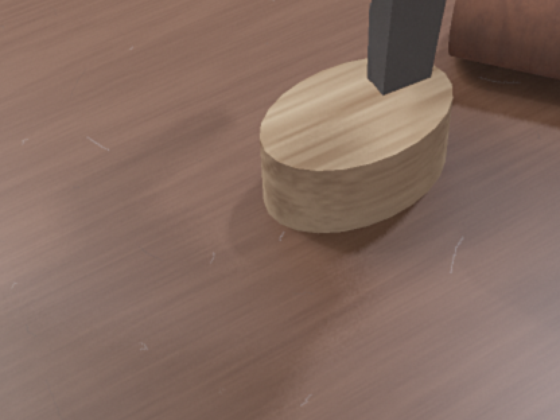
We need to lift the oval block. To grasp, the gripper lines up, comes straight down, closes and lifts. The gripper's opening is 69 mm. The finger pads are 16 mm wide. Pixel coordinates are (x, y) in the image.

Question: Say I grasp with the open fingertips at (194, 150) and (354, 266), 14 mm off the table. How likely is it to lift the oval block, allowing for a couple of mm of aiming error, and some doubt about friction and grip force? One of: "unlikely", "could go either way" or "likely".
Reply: unlikely
